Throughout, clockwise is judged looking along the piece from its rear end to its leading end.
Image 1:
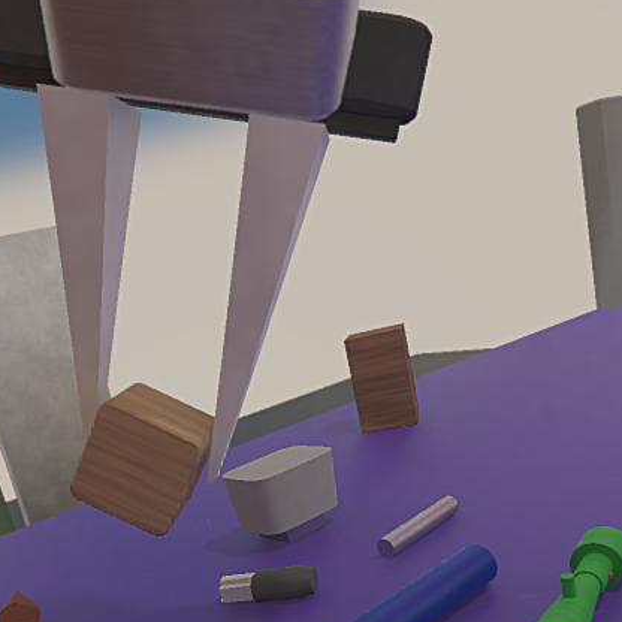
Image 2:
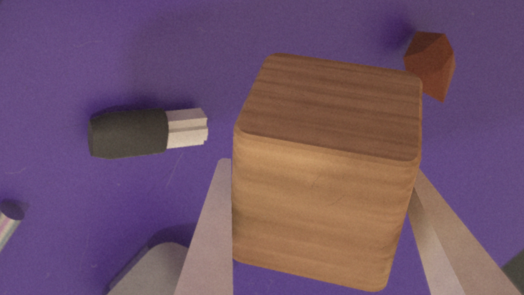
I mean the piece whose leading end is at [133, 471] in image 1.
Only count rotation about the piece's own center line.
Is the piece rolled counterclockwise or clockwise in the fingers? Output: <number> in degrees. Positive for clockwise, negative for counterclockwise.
-15
